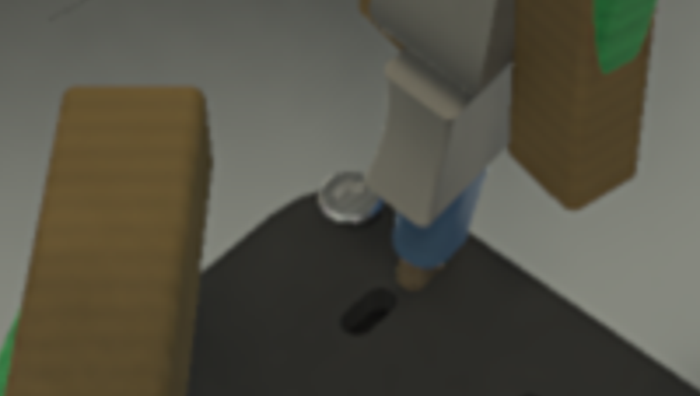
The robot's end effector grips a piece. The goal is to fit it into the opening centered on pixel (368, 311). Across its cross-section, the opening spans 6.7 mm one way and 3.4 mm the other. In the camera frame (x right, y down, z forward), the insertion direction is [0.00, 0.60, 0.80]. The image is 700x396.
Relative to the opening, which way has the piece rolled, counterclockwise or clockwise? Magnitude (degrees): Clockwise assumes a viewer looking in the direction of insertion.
3° counterclockwise
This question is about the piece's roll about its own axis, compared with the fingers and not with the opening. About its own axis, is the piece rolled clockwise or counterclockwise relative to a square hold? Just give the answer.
counterclockwise
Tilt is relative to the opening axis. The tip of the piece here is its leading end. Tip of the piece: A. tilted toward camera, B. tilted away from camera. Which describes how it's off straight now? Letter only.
B
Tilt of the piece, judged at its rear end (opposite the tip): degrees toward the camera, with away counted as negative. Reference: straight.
8°
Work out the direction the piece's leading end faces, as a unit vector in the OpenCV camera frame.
[-0.13, 0.49, 0.86]
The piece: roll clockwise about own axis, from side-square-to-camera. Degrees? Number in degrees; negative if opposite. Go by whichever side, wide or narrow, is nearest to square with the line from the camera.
27
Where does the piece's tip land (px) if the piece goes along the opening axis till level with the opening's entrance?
(422, 275)
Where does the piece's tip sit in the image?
(422, 267)
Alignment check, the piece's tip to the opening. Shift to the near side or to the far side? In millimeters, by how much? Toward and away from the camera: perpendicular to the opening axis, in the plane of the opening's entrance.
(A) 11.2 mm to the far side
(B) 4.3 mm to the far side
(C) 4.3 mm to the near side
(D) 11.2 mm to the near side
C
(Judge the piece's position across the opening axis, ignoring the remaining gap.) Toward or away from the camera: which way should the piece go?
Toward the camera
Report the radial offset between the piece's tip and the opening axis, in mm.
6.9
